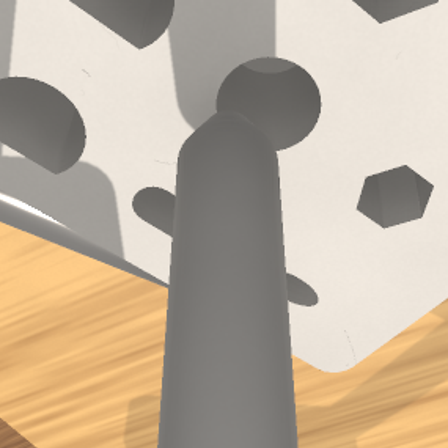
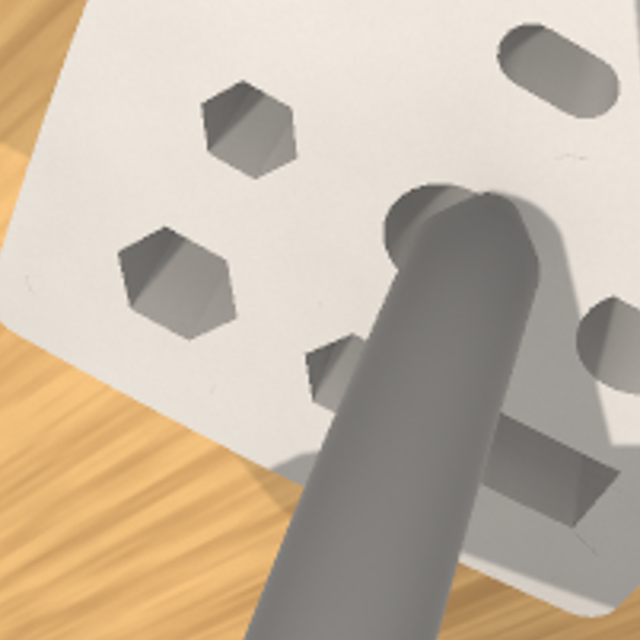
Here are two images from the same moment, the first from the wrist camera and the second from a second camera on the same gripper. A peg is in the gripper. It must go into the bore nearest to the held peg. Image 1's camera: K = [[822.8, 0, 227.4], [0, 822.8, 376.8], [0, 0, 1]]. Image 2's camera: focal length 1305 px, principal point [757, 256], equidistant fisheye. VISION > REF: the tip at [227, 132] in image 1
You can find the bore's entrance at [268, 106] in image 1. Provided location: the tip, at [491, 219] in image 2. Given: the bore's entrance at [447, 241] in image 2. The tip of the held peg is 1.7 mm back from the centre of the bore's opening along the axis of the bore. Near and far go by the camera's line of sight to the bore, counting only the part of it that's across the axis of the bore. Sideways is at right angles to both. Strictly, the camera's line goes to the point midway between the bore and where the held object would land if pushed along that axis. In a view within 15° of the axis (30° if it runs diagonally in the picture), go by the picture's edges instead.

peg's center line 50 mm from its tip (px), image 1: [227, 326]
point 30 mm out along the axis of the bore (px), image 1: [265, 211]
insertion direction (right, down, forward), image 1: [0.05, -0.76, 0.65]
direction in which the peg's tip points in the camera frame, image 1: [0.00, -0.75, 0.66]
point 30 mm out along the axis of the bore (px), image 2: [401, 378]
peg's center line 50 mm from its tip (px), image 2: [396, 479]
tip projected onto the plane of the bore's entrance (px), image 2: [493, 213]
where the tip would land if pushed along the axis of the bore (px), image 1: [228, 126]
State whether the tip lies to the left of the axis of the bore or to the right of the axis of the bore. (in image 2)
right
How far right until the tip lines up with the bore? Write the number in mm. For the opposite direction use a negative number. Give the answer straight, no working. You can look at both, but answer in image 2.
-4.8
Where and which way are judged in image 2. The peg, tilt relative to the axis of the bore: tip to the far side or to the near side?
near side
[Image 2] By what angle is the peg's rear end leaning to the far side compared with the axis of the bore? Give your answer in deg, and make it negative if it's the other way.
2
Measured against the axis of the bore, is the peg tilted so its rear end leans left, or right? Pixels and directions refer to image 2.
left
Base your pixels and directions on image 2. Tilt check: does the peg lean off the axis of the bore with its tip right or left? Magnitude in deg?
right, 2°
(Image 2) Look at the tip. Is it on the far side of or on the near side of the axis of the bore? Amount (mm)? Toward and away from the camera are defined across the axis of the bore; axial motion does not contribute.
near side, 7.0 mm
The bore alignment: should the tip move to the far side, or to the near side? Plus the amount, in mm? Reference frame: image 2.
far side, 7.0 mm
